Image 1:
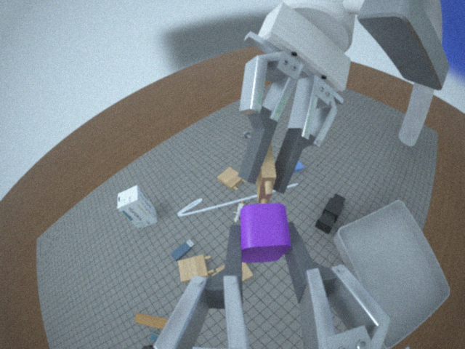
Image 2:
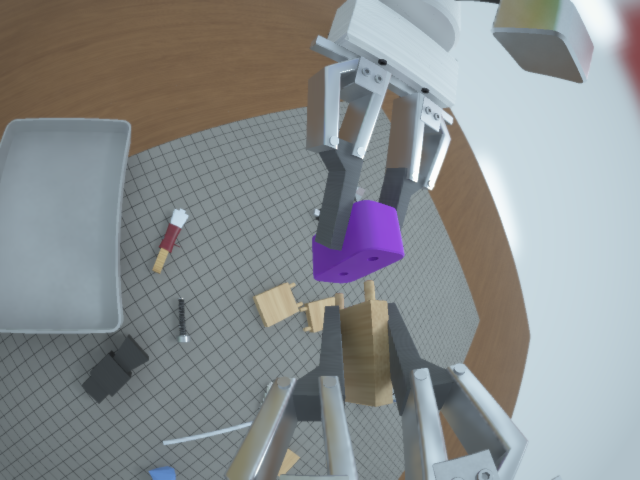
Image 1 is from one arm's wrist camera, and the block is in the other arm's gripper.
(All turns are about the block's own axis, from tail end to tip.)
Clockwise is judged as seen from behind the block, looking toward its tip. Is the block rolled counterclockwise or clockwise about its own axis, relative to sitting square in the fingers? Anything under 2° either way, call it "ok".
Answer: Clockwise
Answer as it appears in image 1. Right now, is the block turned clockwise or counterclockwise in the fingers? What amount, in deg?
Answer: Counterclockwise, 31°
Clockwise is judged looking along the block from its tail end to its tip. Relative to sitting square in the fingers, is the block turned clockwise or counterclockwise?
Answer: Clockwise
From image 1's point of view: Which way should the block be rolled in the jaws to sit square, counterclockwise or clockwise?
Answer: Clockwise
